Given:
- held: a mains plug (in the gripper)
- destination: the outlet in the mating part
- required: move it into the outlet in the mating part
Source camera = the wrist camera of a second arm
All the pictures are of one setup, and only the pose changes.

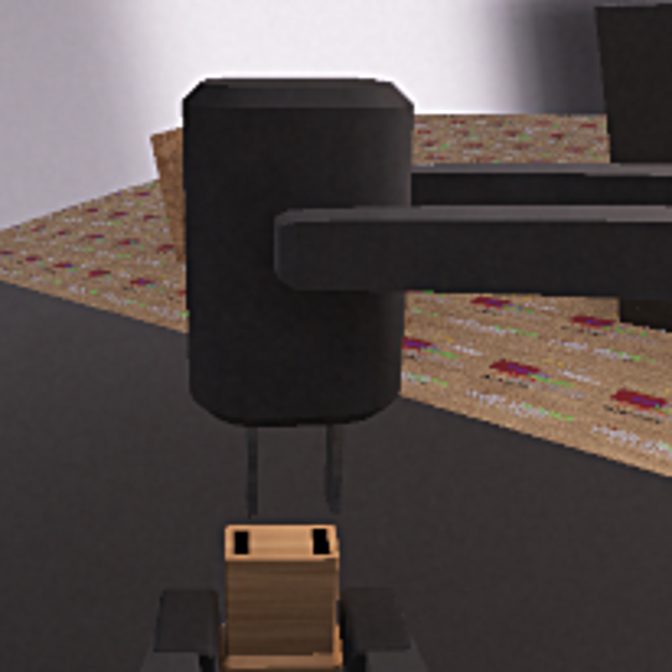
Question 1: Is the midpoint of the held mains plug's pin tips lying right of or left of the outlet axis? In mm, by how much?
1.7 mm right
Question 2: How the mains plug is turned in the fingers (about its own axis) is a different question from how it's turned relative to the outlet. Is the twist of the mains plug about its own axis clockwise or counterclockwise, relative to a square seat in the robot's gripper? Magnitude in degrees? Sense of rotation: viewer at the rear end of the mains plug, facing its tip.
0 degrees
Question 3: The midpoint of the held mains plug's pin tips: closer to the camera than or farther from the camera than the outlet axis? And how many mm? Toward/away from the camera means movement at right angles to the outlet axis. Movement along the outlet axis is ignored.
0.1 mm closer
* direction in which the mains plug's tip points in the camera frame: [0.00, 0.91, 0.41]

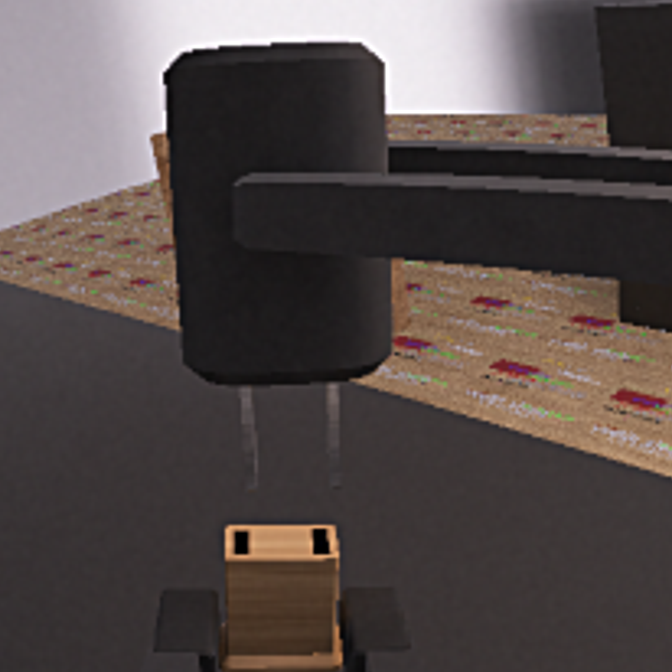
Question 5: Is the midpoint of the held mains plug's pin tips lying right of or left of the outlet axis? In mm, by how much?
1.8 mm right
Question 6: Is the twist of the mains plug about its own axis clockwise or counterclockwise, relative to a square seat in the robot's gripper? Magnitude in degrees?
5 degrees counterclockwise
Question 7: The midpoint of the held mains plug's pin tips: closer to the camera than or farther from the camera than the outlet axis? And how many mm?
0.9 mm closer
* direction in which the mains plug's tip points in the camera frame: [0.05, 0.96, 0.29]

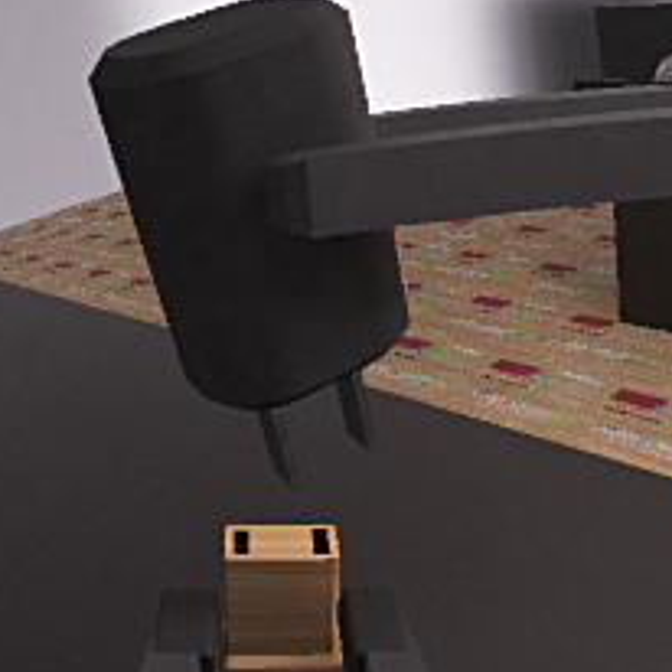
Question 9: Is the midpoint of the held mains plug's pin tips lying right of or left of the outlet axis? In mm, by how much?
6.6 mm right
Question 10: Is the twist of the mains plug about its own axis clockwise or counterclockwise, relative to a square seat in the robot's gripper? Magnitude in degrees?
2 degrees clockwise
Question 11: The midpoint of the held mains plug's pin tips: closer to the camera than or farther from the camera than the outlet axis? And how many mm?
4.9 mm closer
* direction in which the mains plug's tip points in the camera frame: [0.23, 0.81, 0.54]

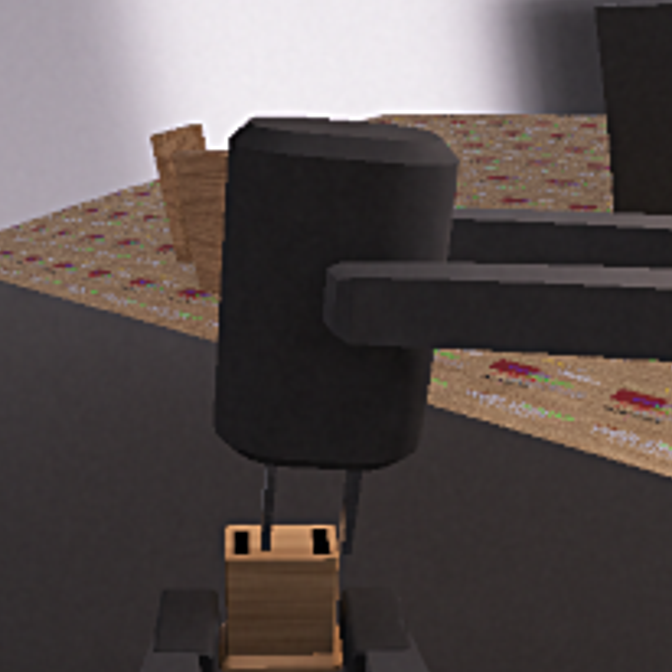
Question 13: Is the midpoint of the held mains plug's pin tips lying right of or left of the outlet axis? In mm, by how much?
3.8 mm right
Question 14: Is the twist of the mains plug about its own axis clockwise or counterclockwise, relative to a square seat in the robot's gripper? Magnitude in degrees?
10 degrees clockwise
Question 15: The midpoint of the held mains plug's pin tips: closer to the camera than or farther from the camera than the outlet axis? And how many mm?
1.3 mm closer
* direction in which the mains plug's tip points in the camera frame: [-0.07, 0.91, 0.41]

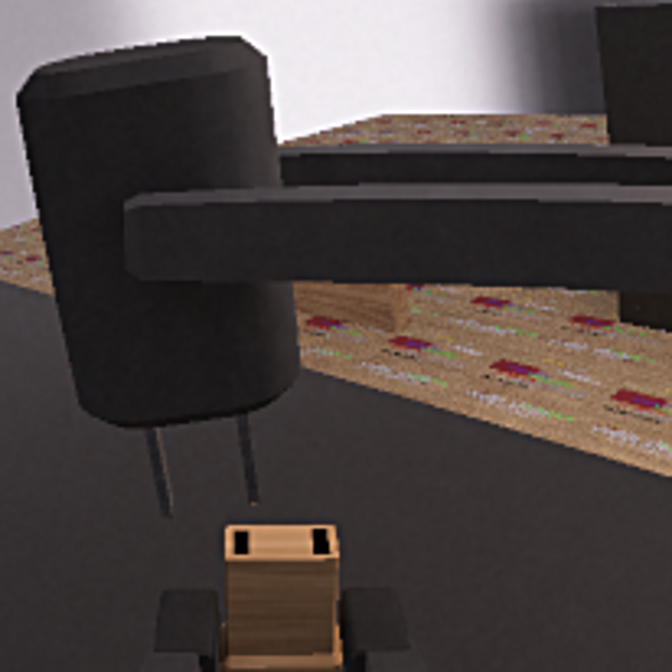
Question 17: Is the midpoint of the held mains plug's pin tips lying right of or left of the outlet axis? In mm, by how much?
10.8 mm left
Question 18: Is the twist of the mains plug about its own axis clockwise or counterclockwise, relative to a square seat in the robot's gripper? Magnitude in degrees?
2 degrees clockwise
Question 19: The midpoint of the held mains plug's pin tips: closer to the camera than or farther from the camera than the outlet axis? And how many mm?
6.6 mm closer
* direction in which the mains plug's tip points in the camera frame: [0.11, 0.88, 0.47]

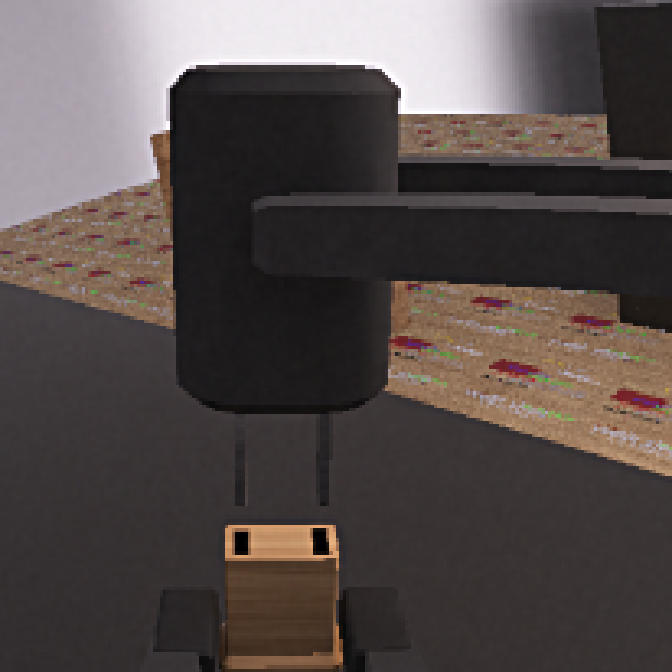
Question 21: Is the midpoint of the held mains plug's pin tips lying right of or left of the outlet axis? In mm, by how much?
0.0 mm
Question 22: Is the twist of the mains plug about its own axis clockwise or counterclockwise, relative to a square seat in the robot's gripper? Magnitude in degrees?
0 degrees
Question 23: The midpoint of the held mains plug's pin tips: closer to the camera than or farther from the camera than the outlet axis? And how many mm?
0.0 mm
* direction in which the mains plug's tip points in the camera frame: [0.00, 0.91, 0.41]

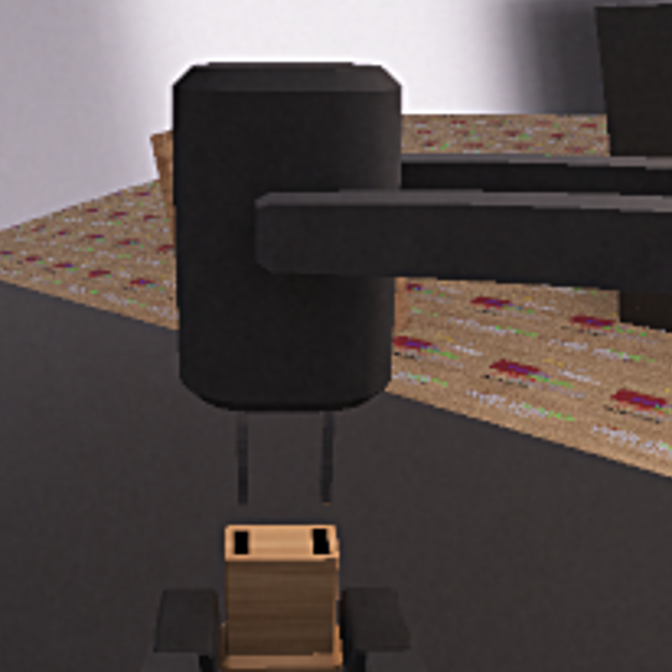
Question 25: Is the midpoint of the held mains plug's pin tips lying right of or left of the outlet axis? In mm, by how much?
0.4 mm right
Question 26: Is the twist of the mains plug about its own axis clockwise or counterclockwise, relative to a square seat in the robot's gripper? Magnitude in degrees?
0 degrees
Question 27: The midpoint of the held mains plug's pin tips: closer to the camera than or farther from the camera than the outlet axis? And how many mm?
0.0 mm
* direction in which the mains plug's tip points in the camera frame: [0.00, 0.91, 0.41]

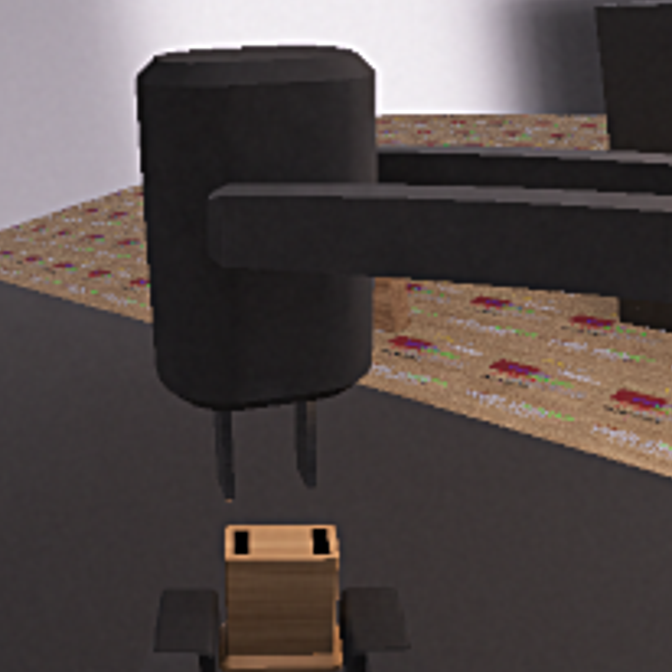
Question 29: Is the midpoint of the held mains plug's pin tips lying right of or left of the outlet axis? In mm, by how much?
2.3 mm left
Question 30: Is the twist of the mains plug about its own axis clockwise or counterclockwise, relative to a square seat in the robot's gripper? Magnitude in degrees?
18 degrees counterclockwise
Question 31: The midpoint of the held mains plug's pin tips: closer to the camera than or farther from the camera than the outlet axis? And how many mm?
0.1 mm closer
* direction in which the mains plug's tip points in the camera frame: [0.02, 0.89, 0.46]
